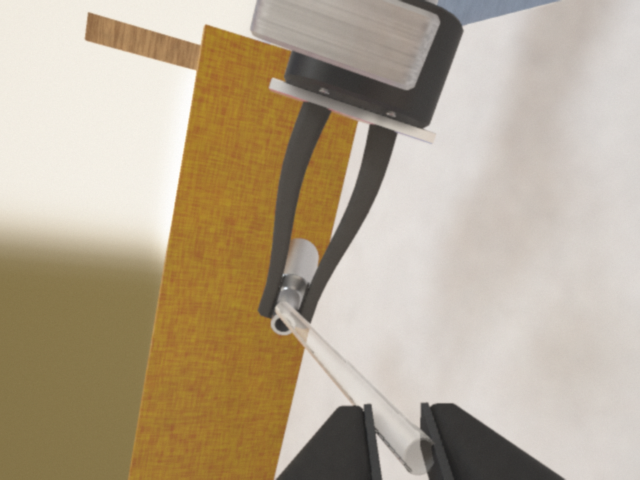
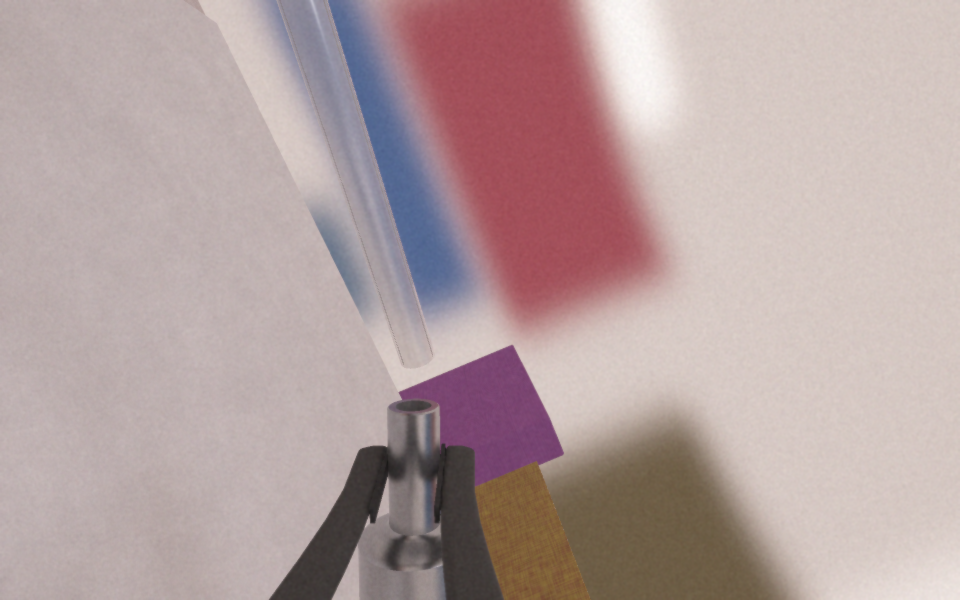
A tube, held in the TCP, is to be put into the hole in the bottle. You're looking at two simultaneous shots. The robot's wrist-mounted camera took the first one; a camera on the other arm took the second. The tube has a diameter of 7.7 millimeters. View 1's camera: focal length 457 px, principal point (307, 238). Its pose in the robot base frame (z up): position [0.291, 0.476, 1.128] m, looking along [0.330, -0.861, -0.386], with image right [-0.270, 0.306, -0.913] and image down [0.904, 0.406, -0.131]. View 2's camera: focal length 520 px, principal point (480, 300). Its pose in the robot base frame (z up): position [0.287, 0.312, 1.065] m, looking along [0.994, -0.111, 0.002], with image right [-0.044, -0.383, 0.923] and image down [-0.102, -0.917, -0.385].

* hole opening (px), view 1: (283, 324)
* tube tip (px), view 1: (283, 309)
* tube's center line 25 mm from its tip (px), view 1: (294, 321)
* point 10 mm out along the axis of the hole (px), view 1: (280, 334)
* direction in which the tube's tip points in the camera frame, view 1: [-0.25, -0.06, 0.97]
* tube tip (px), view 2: (417, 358)
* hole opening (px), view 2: (413, 405)
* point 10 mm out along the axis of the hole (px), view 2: (412, 367)
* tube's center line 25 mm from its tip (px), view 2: (383, 253)
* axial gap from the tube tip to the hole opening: 16.1 mm
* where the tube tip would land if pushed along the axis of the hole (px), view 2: (418, 430)
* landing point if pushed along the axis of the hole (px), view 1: (286, 294)
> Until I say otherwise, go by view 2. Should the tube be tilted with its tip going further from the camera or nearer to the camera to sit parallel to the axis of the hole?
nearer
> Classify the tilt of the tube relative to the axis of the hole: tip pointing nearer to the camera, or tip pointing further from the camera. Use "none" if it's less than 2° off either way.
further
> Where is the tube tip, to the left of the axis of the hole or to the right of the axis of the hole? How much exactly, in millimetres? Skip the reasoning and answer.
1.2 mm right
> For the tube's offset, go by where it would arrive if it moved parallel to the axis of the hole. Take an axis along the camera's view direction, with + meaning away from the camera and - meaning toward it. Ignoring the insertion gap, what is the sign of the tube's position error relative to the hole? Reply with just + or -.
-
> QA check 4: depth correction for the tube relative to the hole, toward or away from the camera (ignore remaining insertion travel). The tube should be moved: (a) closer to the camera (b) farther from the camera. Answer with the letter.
b
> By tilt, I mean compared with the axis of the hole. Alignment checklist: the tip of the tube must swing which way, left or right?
left
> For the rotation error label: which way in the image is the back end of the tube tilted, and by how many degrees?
Left, 15°
